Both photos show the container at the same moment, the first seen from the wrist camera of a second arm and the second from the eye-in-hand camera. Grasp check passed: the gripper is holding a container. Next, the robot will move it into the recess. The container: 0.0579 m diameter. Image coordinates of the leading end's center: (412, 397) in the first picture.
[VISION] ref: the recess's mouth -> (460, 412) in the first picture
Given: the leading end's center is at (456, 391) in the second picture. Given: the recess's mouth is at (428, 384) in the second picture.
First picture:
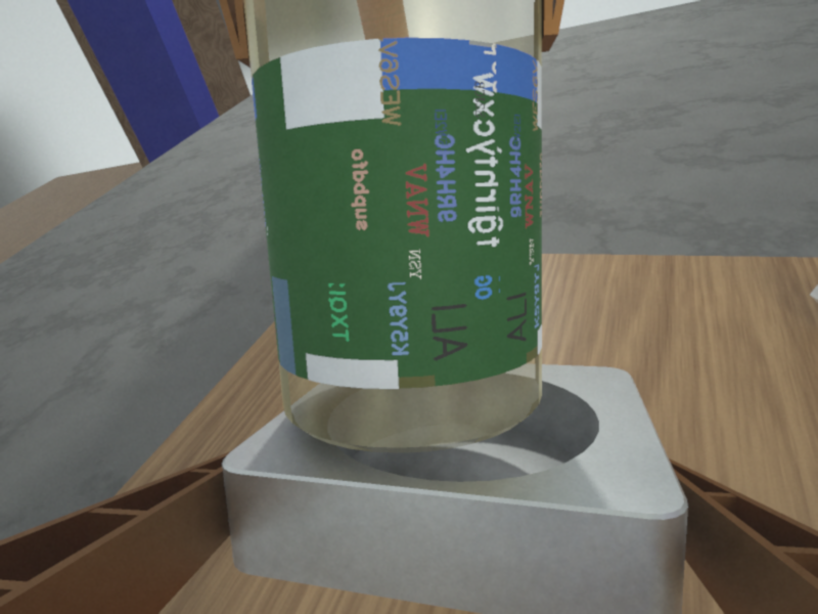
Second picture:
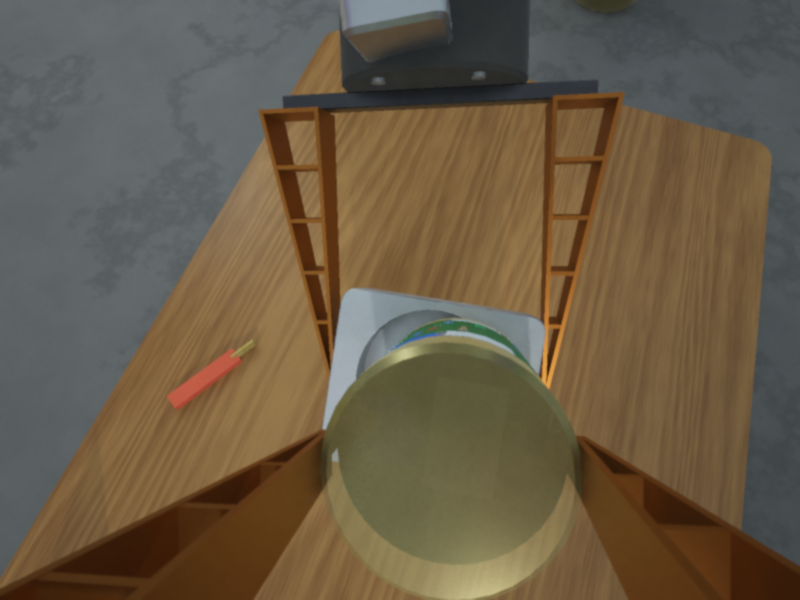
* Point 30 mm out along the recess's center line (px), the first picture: (456, 280)
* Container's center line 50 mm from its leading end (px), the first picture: (402, 175)
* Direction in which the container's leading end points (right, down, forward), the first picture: [0.04, 0.98, 0.18]
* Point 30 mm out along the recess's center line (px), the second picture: (421, 402)
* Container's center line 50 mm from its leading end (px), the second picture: (452, 429)
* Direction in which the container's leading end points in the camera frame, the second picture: [0.12, -0.01, 0.99]
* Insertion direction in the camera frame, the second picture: [0.12, -0.02, 0.99]
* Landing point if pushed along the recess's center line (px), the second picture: (456, 390)
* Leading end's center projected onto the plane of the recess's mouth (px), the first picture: (413, 408)
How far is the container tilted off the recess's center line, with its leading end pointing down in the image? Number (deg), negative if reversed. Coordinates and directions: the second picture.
0
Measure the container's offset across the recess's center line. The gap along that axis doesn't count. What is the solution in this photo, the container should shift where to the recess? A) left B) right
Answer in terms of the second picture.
A
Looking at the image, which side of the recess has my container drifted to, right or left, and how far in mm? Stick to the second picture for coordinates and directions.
Right, 11 mm
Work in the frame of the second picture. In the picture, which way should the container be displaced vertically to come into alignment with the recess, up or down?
Up
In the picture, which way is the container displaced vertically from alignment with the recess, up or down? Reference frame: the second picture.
Down
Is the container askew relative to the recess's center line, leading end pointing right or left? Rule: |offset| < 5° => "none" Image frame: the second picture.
none
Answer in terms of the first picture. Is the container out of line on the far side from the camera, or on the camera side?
On the far side from the camera, 3 mm.
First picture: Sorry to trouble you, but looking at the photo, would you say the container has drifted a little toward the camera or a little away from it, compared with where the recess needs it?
away
